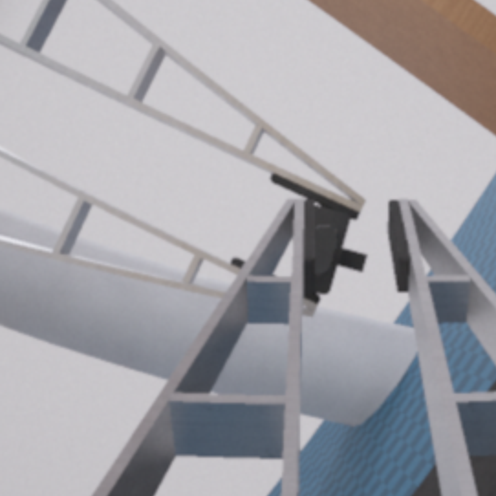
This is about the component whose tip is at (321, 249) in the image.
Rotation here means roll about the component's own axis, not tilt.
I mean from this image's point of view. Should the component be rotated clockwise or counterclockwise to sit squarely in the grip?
Clockwise
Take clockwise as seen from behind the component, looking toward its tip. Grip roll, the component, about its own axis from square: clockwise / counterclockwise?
Clockwise
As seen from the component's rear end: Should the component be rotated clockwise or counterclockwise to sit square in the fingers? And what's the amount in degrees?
9° counterclockwise
